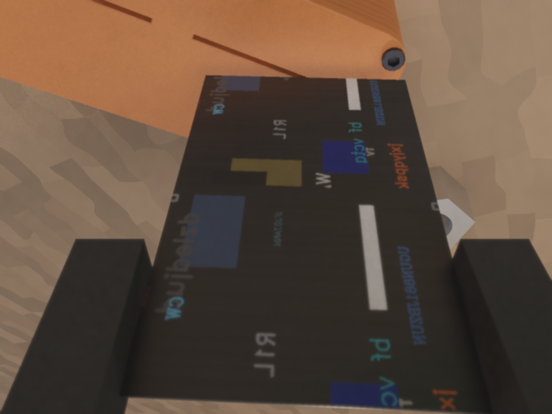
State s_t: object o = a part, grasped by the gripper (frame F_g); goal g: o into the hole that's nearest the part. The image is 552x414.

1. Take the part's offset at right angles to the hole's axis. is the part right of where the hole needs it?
yes
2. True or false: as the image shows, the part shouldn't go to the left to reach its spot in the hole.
False
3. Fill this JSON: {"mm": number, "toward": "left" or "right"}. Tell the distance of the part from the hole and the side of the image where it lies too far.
{"mm": 6.6, "toward": "right"}
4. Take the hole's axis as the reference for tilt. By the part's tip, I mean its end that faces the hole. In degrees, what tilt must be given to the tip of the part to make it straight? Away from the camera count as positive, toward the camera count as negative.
-2°
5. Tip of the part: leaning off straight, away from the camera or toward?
Away
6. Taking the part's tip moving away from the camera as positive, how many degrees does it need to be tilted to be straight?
-2°
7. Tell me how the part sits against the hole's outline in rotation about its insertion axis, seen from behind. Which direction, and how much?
Counterclockwise, 21 degrees
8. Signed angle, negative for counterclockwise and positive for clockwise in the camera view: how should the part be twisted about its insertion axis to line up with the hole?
21°
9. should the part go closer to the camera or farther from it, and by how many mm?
farther from the camera, 5.7 mm
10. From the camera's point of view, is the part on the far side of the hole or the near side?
The near side
